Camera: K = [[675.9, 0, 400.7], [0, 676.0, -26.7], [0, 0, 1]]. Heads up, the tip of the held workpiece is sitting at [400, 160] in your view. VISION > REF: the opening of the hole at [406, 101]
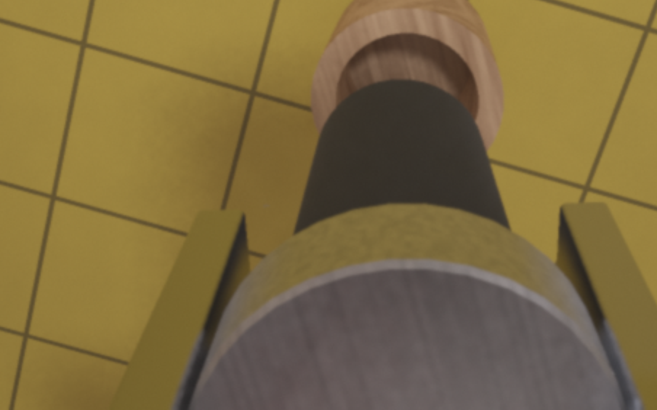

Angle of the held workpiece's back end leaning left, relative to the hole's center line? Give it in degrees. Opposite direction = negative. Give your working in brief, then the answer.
Tip at [400, 160]
50 mm back along its center line: [405, 388]
If it were straight, that would be at [380, 402]
The difference has a component of 23.8 px right
At about 10.29 px/mm, that's 23.8 / 10.29 = 2.3 mm
Its back end leans asin(2.3 / 50) = 3° that way, so its tip points left
Answer: -3
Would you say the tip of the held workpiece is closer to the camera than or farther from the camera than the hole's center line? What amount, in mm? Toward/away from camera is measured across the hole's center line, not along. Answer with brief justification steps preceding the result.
Tip at [400, 160], hole at [406, 101]
Gap along the axis ≈ 25.5 mm
Pushed straight in, it lands at [405, 101]
Its miss has a component of 0.0 px closer to the camera
Scale that way ≈ 4.55 px/mm
Offset = 0.0 / 4.55 = 0.0 mm
Answer: 0.0 mm
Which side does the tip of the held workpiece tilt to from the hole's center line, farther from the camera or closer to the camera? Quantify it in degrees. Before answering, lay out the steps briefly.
If it were straight, the held workpiece would be seen about 27° from end-on
It's seen about 25° from end-on
Its back end leans 27 - 25 = 2° closer to the camera, so its tip points farther from the camera
Answer: 2° farther
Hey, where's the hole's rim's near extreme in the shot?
[412, 33]
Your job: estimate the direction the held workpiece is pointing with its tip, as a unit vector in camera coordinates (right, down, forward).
[-0.01, -0.17, 0.99]
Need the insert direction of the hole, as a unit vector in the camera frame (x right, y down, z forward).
[0.04, -0.20, 0.98]
